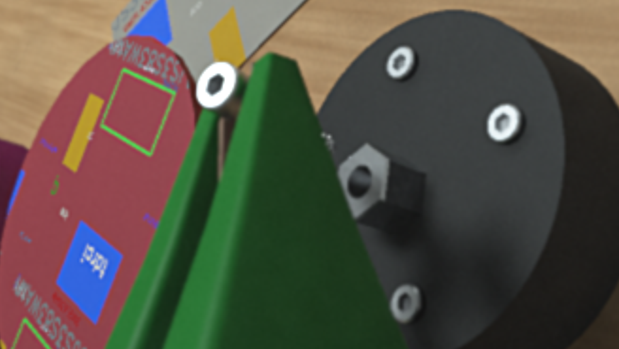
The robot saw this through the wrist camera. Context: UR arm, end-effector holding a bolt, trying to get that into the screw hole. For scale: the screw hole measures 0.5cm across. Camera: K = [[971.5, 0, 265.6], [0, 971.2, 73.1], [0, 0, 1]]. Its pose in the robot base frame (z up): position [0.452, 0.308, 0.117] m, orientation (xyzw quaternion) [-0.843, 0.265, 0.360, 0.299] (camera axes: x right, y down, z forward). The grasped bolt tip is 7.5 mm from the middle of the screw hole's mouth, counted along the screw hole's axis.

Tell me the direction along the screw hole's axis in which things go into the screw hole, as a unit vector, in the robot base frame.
[0.00, 0.00, -1.00]

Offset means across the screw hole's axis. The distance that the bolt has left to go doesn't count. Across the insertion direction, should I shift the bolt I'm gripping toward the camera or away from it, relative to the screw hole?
I should shift it toward the camera.

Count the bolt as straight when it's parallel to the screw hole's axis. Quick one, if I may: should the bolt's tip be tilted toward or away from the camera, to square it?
Toward

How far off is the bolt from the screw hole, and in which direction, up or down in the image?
2.4 mm up

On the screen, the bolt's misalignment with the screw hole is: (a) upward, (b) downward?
(a) upward

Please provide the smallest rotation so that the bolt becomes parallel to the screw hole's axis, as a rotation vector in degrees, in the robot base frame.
[-5, -13, 0]

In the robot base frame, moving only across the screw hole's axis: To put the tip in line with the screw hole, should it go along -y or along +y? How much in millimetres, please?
2.0 mm -y

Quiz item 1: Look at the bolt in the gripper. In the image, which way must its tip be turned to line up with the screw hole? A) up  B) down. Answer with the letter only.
A

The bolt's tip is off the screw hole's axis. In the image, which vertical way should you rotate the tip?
Up

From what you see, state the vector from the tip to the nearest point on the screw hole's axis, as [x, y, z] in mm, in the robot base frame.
[-1.5, -2.0, 0.0]

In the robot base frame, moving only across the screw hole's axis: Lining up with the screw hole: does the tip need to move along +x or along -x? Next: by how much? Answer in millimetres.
1.5 mm -x
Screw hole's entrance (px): (359, 181)
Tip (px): (323, 150)
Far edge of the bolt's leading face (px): (312, 146)
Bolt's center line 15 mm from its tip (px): (258, 110)
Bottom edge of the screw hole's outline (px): (353, 198)
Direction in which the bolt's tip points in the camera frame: [0.59, 0.39, 0.71]
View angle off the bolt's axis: 39.6°
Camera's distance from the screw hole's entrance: 13.8 cm
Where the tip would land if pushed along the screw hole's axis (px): (362, 164)
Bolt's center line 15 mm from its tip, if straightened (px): (237, 119)
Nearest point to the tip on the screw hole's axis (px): (320, 168)
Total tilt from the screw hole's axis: 13.9°
